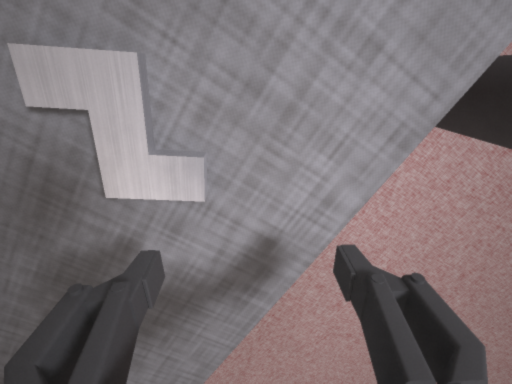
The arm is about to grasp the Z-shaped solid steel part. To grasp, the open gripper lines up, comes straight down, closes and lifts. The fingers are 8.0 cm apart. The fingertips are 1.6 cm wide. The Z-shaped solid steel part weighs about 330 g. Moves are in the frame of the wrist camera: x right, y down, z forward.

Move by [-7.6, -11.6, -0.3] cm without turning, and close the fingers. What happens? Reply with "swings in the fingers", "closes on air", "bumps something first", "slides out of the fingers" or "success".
closes on air

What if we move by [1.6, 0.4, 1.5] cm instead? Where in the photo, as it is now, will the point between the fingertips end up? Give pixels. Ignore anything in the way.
[280, 260]

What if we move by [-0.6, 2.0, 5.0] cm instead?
[242, 270]

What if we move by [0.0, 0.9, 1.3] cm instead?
[250, 272]

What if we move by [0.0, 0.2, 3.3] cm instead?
[250, 249]

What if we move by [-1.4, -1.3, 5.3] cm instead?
[231, 221]

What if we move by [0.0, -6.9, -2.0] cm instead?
[248, 97]

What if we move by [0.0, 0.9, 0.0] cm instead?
[249, 279]
